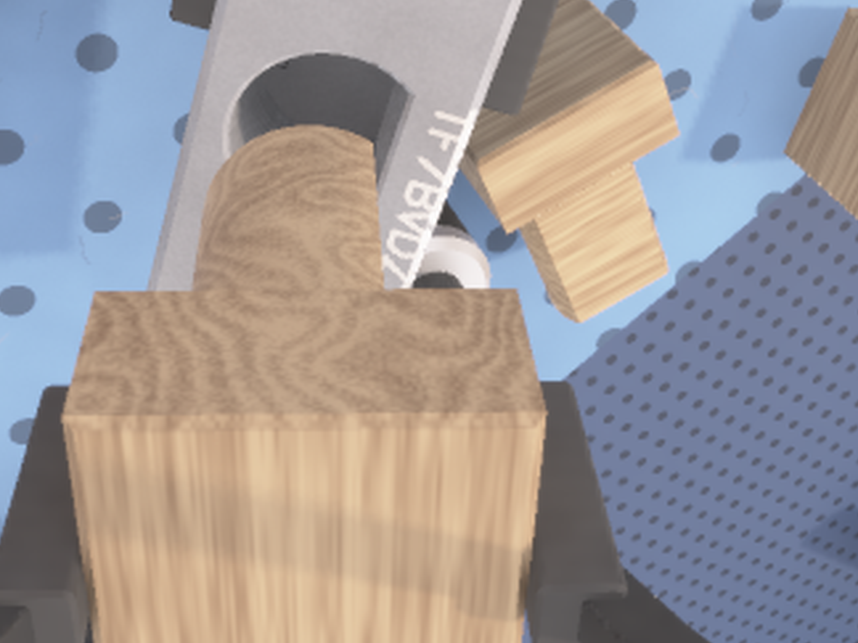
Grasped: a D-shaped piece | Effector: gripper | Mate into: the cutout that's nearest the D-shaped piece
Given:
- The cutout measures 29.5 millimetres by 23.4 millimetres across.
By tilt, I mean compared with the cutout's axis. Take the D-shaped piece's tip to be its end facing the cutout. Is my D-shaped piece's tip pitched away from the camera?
Yes.

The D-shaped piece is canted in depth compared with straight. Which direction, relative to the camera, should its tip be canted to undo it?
Toward the camera

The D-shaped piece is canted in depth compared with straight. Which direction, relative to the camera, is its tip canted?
Away from the camera

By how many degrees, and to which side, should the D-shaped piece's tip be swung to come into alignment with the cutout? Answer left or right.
6.2 degrees, right

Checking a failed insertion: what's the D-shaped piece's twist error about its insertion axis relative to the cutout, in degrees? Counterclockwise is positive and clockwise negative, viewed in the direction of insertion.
15.8°
